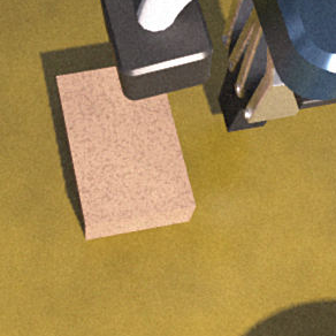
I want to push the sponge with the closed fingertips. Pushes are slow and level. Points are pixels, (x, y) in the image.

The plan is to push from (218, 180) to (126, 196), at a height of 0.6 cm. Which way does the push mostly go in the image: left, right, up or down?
left

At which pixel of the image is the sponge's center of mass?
(122, 148)

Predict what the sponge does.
It slides, and turns clockwise by about 35° (seen from above).
